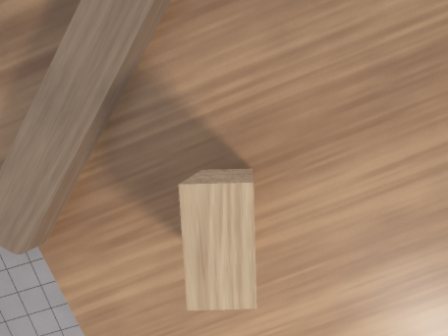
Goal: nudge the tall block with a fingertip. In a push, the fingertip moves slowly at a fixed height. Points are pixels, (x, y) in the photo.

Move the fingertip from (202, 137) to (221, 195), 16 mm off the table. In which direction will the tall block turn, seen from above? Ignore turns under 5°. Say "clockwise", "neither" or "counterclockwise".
neither
